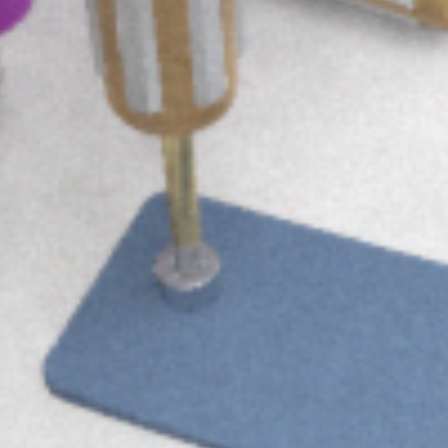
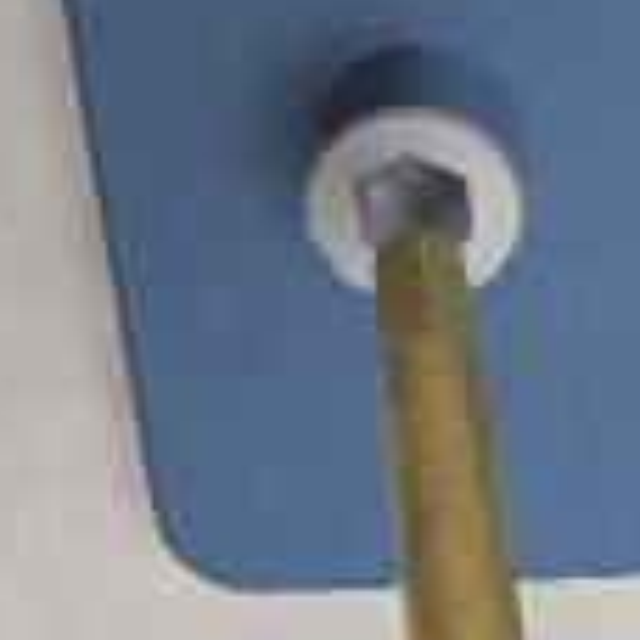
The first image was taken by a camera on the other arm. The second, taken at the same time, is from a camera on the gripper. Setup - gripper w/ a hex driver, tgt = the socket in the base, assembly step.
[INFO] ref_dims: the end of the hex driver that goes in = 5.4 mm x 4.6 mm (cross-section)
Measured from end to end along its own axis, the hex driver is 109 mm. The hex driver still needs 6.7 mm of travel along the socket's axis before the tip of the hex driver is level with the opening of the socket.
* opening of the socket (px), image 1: [186, 262]
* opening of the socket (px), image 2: [414, 211]
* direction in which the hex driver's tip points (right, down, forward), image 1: [-0.03, 0.64, 0.77]
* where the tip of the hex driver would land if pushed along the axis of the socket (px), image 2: [423, 201]

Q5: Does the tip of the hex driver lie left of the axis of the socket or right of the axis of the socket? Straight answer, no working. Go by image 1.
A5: right
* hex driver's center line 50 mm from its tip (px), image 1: [169, 60]

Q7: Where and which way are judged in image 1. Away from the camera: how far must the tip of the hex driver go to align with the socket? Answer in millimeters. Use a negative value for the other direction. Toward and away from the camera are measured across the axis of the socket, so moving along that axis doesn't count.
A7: -0.2
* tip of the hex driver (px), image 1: [186, 236]

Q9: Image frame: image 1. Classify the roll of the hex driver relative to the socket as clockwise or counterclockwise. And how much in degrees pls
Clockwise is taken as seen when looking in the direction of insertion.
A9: clockwise, 3.3°

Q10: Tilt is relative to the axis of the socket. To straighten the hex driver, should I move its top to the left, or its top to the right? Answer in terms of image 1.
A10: Top to the left

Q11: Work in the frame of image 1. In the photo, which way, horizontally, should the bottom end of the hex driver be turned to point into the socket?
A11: Right
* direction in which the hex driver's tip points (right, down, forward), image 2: [-0.12, -0.69, 0.72]
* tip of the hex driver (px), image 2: [417, 264]
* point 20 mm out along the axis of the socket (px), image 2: [393, 411]

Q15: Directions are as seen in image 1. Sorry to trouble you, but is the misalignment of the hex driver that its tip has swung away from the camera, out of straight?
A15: Yes

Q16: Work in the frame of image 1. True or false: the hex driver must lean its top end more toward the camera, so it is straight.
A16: False
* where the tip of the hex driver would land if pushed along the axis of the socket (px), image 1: [190, 260]
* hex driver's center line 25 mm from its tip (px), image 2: [456, 570]
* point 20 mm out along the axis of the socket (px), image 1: [173, 188]

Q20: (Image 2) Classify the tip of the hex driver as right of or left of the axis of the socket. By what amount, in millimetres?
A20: right, 0.4 mm

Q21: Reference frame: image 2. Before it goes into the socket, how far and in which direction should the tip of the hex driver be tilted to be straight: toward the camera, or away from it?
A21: 3.9° away from the camera
